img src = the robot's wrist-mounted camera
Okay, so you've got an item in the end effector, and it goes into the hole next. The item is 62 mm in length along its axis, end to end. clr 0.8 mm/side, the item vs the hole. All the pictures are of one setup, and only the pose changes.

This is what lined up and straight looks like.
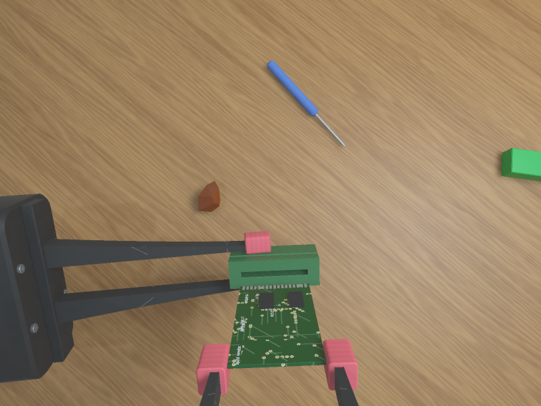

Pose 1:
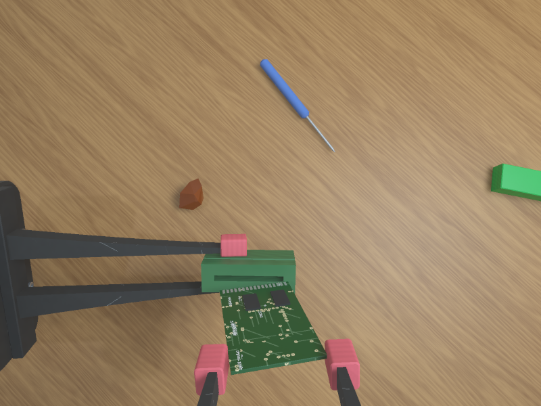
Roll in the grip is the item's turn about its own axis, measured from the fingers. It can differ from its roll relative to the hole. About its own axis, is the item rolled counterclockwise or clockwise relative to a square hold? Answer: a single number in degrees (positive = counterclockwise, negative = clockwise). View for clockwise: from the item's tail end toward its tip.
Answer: 0
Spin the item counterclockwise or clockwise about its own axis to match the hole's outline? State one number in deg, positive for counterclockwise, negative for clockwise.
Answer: -4
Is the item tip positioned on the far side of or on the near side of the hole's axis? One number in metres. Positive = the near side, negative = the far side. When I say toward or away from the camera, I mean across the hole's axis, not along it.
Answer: 0.000

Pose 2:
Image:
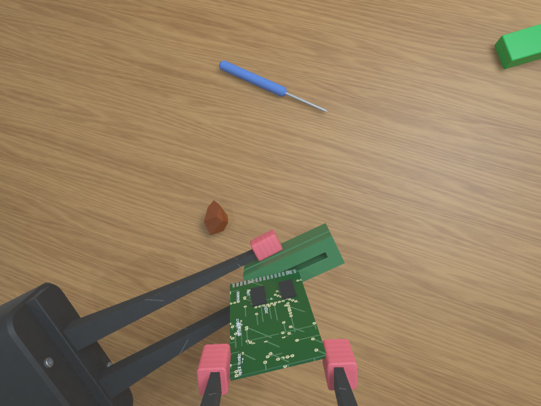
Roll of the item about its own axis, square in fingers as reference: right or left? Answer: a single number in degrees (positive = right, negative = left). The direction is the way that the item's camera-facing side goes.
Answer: -9
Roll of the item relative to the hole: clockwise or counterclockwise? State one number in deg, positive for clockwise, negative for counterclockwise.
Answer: 14
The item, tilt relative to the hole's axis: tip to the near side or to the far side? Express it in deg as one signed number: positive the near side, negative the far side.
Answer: 6
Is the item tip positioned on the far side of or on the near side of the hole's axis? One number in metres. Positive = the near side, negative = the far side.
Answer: -0.002

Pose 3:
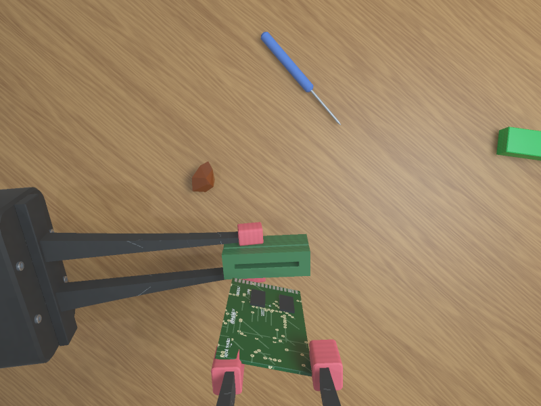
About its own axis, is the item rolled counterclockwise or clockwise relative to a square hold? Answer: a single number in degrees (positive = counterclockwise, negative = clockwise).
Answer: -15
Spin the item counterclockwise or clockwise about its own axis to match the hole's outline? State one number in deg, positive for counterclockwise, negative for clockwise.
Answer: 15
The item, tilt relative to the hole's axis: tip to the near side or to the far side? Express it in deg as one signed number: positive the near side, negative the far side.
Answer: -7
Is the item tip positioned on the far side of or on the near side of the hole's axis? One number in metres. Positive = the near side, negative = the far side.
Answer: 0.002

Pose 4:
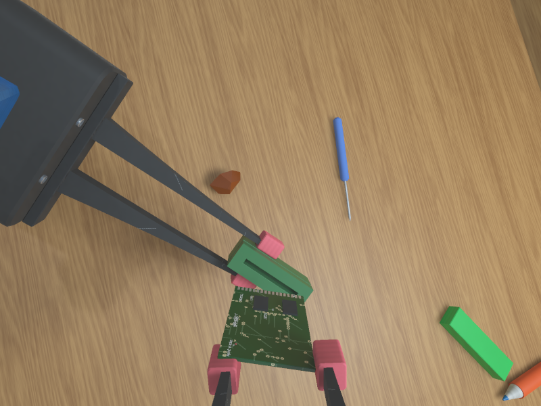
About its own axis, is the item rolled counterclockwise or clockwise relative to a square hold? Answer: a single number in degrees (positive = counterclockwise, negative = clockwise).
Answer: -11
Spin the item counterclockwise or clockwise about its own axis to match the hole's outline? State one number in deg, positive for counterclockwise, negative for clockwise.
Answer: -27
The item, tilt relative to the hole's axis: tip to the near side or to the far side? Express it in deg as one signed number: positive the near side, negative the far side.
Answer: 1
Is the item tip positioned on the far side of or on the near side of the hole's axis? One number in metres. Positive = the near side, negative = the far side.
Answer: 0.002

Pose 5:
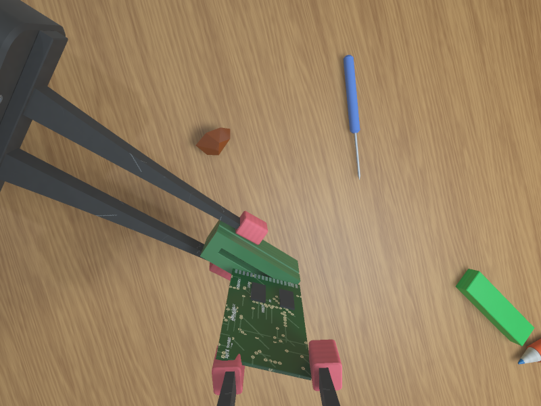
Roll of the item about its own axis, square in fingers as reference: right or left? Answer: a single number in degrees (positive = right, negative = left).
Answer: 18
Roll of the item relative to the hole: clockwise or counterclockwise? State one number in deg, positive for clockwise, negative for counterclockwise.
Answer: -18
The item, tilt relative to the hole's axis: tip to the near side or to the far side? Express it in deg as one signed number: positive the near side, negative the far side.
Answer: 0
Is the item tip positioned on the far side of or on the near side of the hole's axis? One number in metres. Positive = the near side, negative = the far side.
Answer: -0.004

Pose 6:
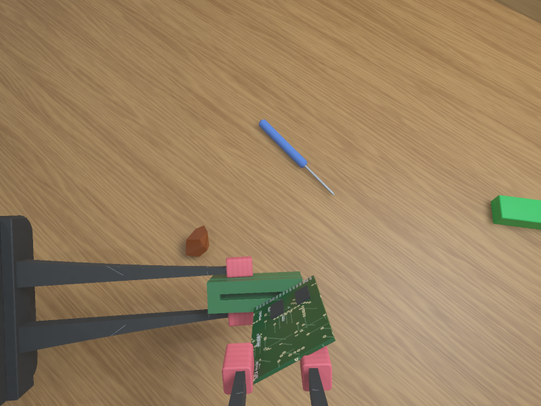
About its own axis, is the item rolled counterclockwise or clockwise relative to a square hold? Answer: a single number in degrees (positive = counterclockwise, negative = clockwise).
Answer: 28
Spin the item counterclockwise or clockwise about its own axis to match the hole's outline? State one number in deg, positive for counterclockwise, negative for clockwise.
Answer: -28
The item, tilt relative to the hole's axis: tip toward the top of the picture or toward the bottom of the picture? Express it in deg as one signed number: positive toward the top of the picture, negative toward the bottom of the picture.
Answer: 10
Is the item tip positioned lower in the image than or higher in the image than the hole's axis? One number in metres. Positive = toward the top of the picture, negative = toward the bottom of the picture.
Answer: 0.002

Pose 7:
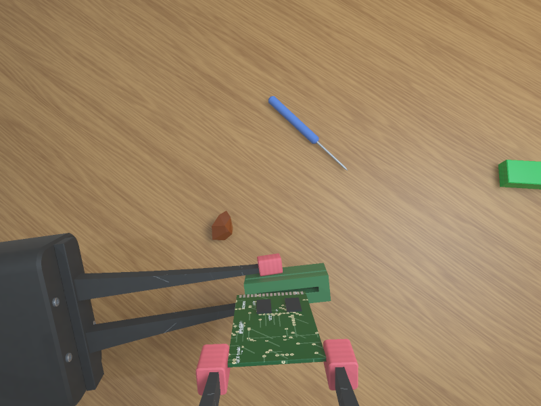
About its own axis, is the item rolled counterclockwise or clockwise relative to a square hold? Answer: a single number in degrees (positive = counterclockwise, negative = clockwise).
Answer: 0
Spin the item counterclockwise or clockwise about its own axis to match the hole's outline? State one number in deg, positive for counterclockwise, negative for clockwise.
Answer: 4
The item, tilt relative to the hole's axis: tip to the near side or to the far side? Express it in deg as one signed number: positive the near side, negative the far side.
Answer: -1
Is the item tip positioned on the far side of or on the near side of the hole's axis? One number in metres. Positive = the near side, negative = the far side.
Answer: 0.011
